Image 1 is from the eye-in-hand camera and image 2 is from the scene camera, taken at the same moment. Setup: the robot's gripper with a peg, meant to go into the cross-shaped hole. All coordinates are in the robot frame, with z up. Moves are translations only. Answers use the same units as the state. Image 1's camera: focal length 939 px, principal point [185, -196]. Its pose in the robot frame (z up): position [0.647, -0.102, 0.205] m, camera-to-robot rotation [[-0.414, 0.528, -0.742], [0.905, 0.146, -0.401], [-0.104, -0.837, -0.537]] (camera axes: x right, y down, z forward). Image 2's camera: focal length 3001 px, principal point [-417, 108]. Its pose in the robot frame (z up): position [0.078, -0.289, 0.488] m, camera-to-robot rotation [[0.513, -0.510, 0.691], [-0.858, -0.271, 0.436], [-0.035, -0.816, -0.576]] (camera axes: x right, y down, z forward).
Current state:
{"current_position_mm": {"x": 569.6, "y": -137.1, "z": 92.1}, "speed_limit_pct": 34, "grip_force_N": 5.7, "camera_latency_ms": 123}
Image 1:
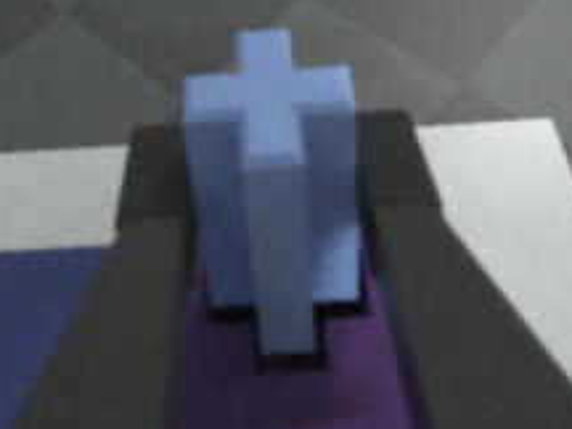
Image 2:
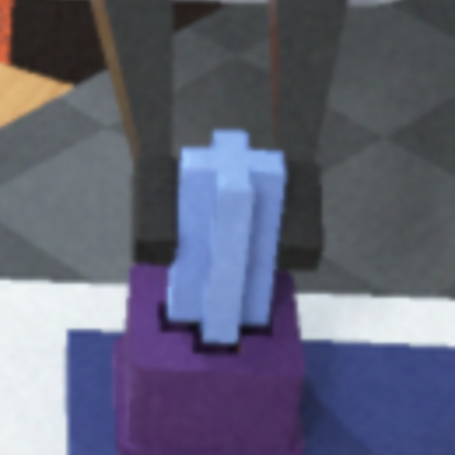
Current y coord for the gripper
-137.1
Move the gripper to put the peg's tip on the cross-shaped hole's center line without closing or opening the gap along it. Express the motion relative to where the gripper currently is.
{"x": -0.1, "y": 0.2, "z": 0.0}
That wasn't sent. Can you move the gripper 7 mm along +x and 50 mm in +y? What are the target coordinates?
{"x": 576.6, "y": -87.1, "z": 92.1}
